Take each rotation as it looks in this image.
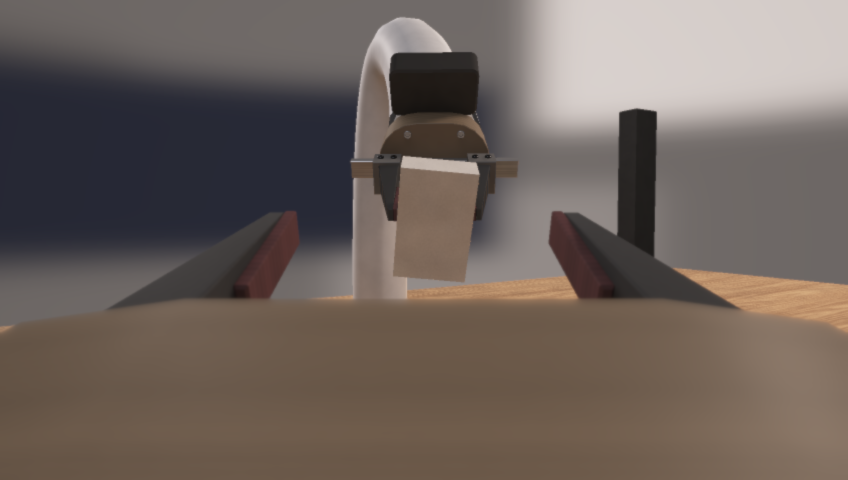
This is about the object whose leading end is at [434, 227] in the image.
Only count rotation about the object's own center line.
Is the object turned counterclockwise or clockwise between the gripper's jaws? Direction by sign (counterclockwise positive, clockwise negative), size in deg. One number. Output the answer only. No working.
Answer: -6
